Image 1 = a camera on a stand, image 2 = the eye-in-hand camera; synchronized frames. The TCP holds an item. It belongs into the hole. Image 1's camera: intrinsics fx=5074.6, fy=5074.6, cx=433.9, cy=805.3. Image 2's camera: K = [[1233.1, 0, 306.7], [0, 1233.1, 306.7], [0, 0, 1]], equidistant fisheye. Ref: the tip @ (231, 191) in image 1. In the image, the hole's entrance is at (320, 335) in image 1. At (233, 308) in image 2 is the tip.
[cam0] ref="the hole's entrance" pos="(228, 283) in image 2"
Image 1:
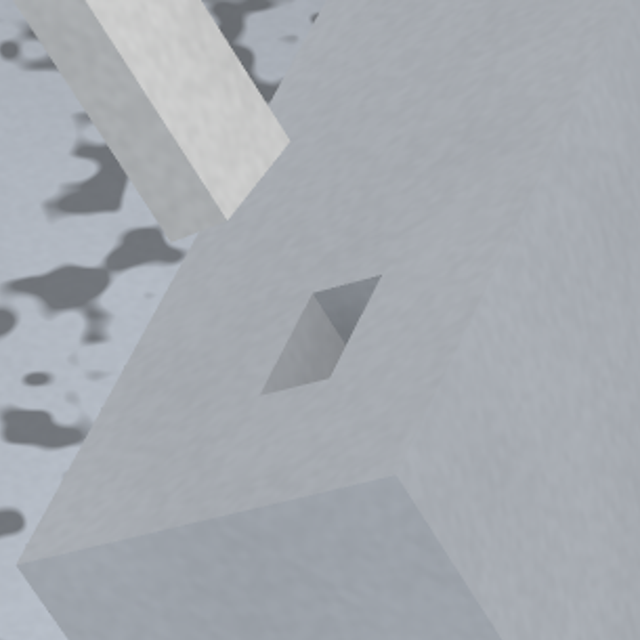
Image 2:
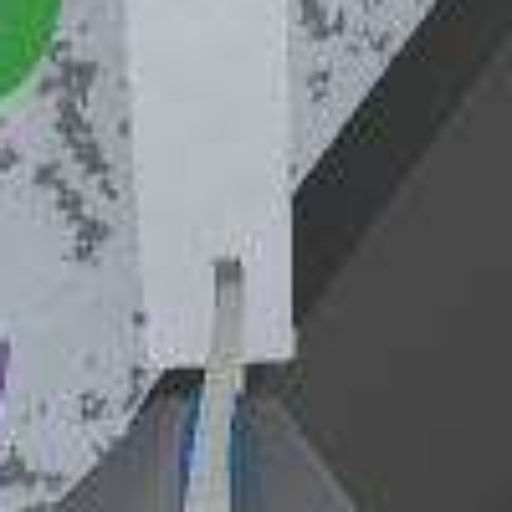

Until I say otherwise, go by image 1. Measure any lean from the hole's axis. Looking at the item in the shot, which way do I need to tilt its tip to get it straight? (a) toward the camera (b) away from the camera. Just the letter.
b

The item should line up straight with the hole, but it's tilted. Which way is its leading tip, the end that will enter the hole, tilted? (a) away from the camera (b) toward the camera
b

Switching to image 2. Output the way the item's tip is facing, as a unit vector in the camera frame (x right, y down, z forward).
[-0.02, -0.31, 0.95]

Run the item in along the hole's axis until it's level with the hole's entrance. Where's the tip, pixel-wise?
(229, 283)

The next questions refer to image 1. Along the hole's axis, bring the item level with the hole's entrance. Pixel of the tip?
(322, 334)

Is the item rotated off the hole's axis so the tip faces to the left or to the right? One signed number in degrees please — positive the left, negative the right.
0

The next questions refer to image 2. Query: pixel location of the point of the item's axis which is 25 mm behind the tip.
(226, 370)

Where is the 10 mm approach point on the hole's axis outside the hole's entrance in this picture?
(233, 311)

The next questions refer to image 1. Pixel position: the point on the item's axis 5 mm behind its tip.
(176, 106)
